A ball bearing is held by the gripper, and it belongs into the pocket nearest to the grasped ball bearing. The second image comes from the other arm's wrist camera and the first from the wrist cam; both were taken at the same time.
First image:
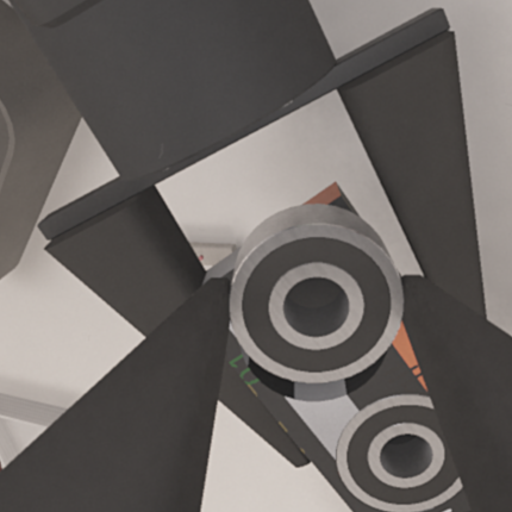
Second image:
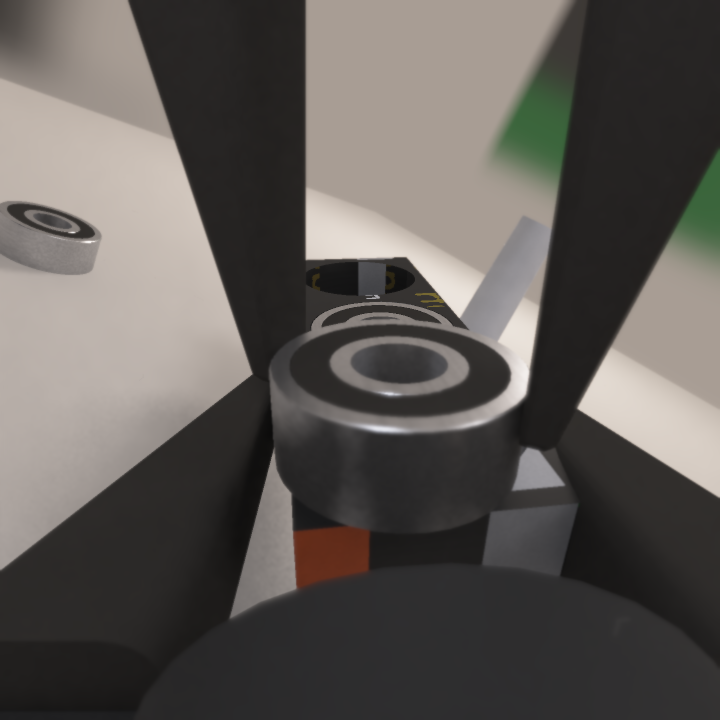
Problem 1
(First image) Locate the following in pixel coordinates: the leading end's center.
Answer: [312, 280]

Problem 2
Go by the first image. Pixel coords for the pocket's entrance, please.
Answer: [313, 335]

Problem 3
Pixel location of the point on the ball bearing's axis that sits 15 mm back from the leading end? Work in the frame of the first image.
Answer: [315, 302]

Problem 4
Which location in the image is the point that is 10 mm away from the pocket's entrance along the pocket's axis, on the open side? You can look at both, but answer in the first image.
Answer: [315, 351]

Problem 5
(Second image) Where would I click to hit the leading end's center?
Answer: [394, 448]

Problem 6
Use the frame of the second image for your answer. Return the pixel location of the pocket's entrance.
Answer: [425, 415]

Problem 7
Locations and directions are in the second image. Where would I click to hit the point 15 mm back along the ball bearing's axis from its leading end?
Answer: [398, 379]

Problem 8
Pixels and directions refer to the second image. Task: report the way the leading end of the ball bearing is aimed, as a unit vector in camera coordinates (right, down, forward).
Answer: [-0.01, 0.91, 0.41]

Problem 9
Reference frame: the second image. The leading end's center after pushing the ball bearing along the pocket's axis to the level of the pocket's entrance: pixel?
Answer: [394, 463]

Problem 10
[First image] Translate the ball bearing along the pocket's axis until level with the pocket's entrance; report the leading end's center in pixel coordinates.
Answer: [312, 276]

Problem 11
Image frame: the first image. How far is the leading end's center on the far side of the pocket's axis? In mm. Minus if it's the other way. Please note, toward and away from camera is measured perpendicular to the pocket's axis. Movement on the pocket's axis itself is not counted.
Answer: -19.5

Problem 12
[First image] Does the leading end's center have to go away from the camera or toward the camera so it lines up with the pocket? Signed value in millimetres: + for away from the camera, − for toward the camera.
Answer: +19.5

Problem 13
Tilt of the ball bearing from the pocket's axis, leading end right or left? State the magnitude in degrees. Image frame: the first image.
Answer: left, 1 degree

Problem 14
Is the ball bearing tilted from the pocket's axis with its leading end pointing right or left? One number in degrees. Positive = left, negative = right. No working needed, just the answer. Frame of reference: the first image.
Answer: +1

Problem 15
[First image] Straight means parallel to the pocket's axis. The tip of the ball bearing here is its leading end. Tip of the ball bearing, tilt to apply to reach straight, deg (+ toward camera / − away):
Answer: -2°

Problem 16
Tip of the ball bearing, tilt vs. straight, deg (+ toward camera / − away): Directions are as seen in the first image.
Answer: 2°

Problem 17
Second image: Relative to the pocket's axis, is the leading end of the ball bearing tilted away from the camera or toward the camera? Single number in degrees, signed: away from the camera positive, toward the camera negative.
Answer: -2

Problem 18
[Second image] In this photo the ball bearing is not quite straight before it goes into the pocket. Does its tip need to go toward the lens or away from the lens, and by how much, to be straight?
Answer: Away from the lens, 2°
